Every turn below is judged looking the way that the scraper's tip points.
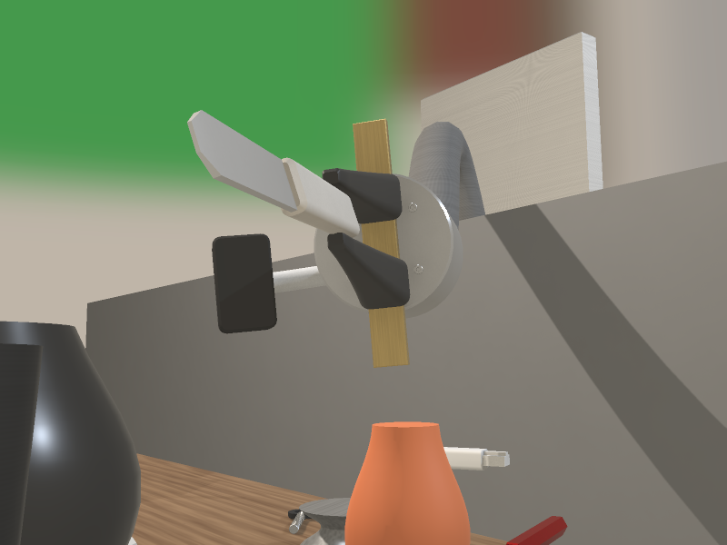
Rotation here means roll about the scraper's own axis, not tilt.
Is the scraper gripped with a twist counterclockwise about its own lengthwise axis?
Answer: no
